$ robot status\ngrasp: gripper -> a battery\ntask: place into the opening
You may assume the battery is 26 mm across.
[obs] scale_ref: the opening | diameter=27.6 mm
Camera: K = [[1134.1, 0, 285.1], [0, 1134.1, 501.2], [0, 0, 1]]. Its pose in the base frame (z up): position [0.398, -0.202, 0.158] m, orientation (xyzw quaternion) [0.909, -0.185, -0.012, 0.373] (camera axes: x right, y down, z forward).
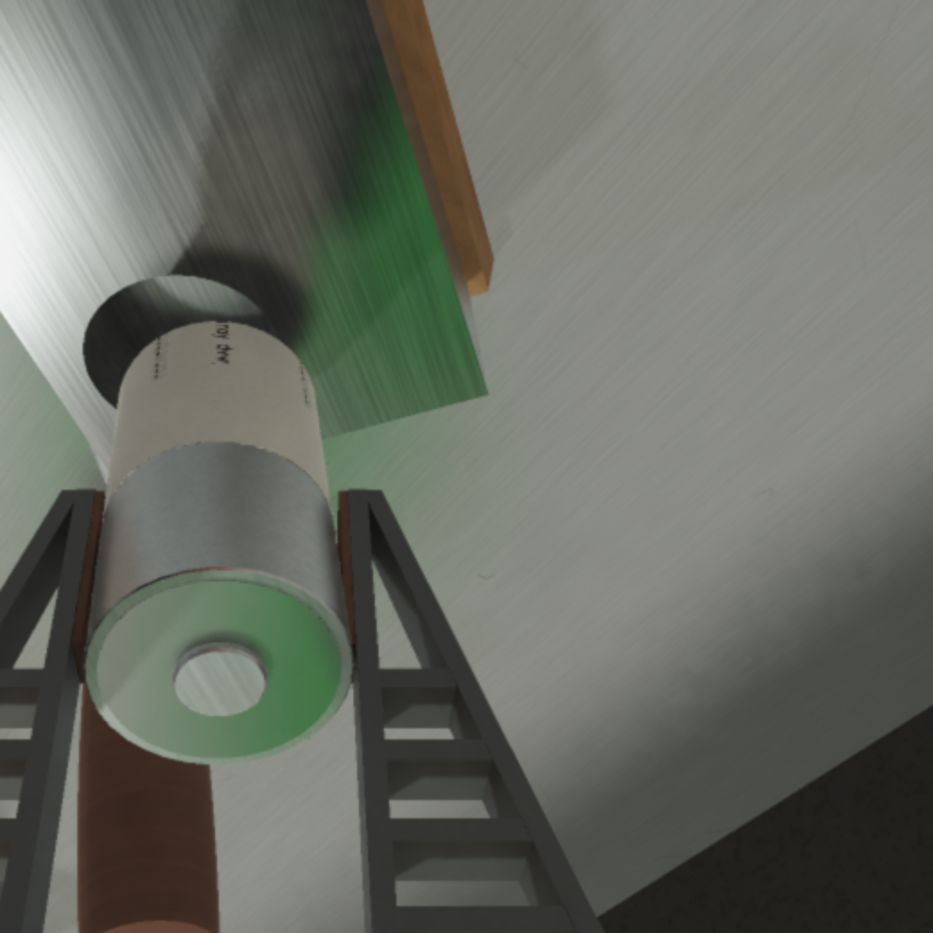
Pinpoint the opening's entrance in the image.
(182, 359)
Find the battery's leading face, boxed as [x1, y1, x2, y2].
[118, 320, 315, 490]
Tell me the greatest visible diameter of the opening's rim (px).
200 px
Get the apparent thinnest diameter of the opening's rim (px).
155 px
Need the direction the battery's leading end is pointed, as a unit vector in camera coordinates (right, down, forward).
[-0.05, -0.58, 0.81]
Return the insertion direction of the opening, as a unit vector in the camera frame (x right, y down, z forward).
[0.00, -0.72, 0.70]
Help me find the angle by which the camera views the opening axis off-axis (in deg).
39 degrees
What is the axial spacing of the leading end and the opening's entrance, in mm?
10.4 mm
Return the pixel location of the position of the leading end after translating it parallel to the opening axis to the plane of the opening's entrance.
(220, 359)
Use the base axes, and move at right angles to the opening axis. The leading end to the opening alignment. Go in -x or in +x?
-x
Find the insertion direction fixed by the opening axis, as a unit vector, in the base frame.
[0.12, 0.00, -0.99]
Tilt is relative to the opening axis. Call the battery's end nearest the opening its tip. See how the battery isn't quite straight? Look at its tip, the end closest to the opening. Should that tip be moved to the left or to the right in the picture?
Right
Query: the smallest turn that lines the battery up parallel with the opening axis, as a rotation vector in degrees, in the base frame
[9, -6, 1]
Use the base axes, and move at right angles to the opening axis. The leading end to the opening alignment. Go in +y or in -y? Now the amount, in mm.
+y, 2.0 mm
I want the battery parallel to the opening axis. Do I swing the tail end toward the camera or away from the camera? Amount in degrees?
Away, 11 degrees
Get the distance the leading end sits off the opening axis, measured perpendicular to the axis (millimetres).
5.2 mm
